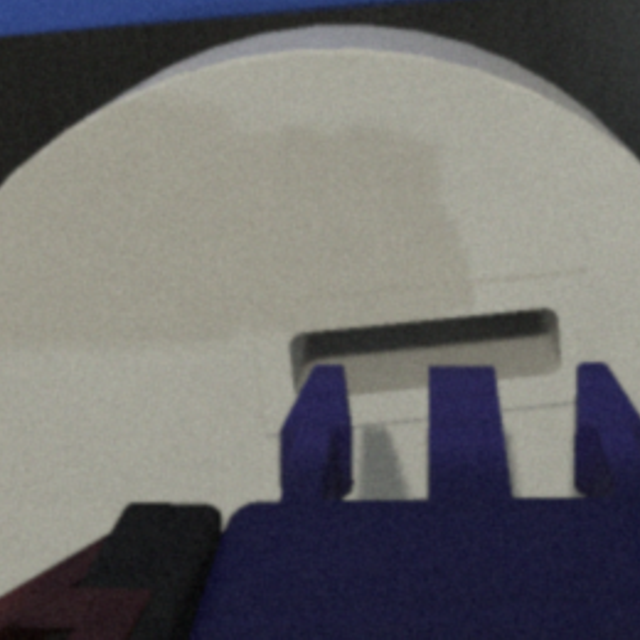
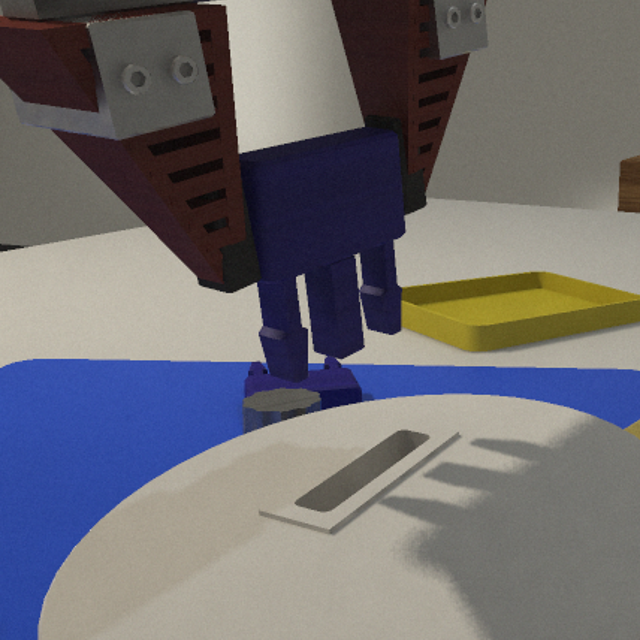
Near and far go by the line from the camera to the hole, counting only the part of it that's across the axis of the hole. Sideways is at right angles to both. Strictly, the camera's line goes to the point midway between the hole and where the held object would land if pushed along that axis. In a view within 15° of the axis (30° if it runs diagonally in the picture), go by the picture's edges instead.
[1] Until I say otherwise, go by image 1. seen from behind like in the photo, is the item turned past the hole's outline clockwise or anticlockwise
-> clockwise
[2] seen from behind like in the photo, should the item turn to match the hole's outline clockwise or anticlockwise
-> anticlockwise
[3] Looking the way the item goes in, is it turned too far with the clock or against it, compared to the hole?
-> With it
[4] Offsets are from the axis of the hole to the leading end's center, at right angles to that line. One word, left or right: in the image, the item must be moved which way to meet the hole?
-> left
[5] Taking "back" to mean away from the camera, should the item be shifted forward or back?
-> back
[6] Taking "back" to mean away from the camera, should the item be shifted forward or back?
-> back
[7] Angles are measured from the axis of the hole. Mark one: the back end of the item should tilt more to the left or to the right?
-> right
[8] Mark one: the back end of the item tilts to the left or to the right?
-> left
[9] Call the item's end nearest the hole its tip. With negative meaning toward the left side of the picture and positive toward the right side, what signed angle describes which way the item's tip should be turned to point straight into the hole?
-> -2°
